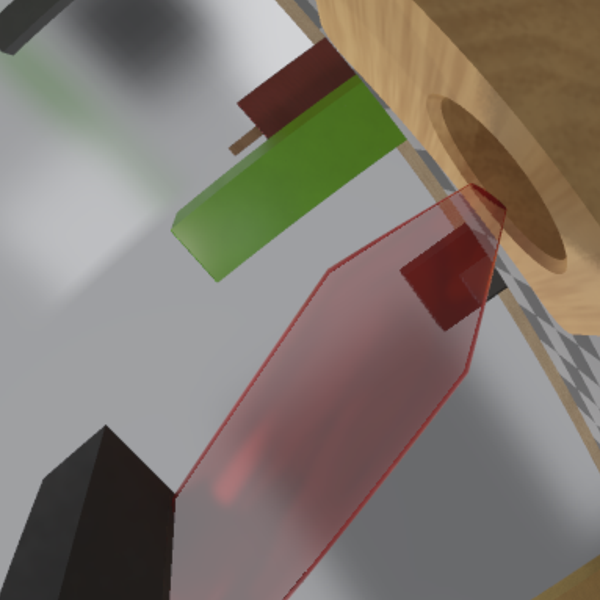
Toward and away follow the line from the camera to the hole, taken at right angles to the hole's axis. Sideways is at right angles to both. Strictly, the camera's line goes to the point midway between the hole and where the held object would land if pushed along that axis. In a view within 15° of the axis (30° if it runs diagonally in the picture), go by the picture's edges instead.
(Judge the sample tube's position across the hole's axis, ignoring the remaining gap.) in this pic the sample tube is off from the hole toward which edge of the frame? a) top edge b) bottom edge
b
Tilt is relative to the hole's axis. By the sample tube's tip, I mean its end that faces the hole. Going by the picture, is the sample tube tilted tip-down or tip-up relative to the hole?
tip-up
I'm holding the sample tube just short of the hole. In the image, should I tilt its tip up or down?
Down
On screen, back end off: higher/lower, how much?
Lower, 18°
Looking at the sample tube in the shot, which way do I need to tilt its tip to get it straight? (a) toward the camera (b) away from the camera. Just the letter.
b
